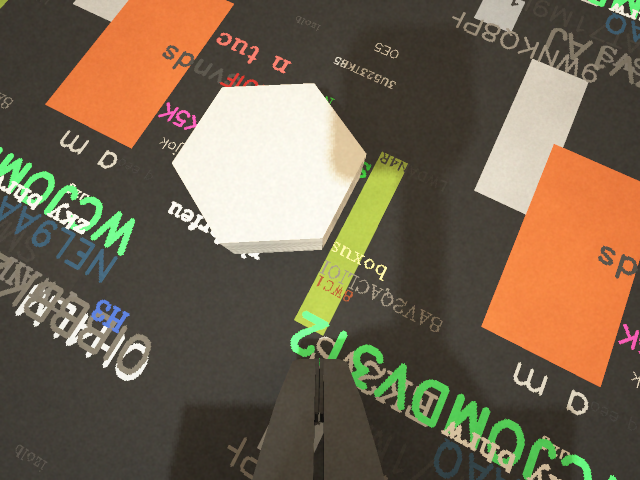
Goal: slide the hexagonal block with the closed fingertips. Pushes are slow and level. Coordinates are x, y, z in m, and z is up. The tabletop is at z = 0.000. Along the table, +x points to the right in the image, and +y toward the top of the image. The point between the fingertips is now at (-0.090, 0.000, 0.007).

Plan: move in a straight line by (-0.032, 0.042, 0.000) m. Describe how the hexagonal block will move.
It slides, and turns clockwise by about 15° (seen from above).
